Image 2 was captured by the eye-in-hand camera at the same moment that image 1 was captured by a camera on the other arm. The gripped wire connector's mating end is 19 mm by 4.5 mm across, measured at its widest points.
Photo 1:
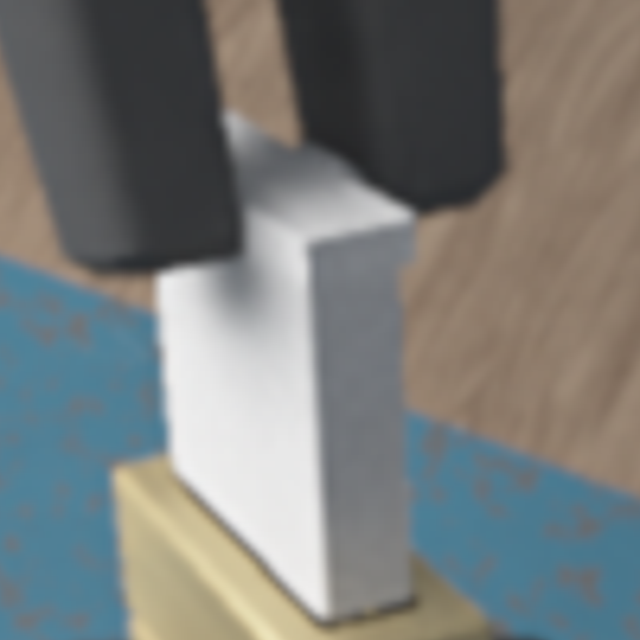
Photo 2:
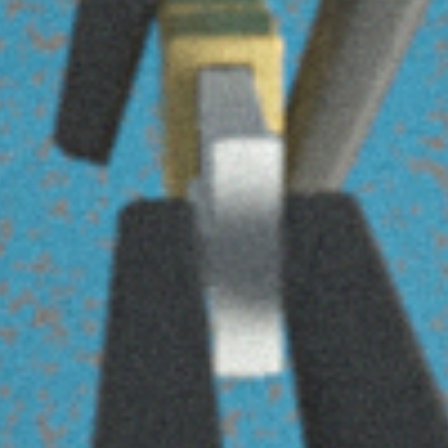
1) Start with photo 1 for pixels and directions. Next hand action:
It's lined up and straight, so guide it straight in.
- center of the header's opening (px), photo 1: [285, 533]
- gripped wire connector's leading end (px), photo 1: [285, 531]
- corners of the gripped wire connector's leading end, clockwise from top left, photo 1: [173, 470], [251, 451], [415, 602], [324, 625]
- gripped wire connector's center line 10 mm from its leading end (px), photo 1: [273, 343]
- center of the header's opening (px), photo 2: [225, 165]
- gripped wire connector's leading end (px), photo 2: [225, 166]
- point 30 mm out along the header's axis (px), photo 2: [264, 334]
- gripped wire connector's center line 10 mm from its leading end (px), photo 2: [236, 214]
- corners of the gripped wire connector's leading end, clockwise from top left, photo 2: [199, 68], [251, 66], [251, 258], [202, 260]
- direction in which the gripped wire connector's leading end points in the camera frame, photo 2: [0.08, -0.38, 0.92]
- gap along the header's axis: 0 mm
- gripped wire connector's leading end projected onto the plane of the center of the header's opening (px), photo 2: [225, 165]
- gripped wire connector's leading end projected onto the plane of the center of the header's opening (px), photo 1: [285, 533]
